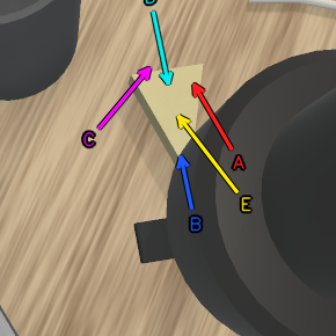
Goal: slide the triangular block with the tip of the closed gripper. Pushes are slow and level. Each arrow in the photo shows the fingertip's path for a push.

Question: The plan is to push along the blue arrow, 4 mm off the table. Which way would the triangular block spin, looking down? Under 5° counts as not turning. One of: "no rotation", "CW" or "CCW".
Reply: no rotation
